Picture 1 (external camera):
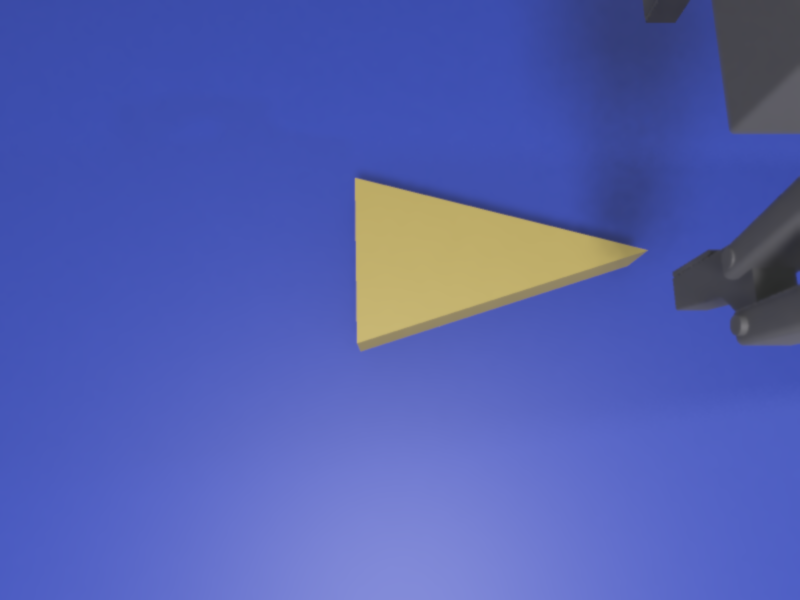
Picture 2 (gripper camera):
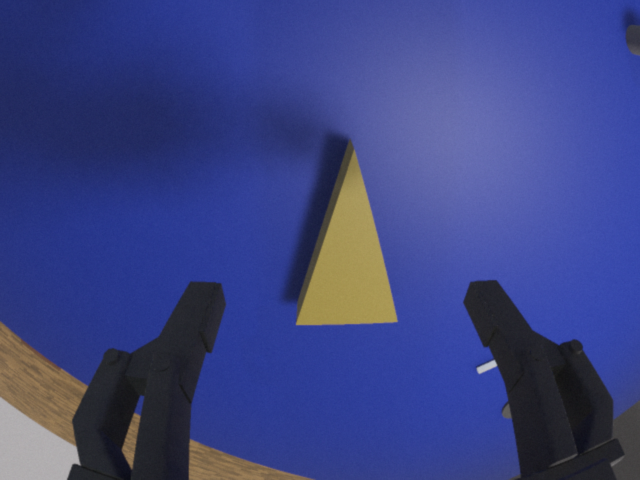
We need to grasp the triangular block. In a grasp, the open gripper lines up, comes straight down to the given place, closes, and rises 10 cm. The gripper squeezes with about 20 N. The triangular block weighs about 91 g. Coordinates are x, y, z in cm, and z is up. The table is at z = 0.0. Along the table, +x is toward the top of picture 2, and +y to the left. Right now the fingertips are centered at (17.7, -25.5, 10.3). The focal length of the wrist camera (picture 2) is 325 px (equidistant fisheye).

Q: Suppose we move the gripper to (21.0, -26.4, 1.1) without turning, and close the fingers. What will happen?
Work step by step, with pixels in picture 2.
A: Open fingertips: (278, 124) and (427, 129)
Their height above the table: 1.1 cm
Way in: clear.
Between the pads: nothing. They close 0.5 cm to the side of it.
Answer: The fingers miss it, and close on air.
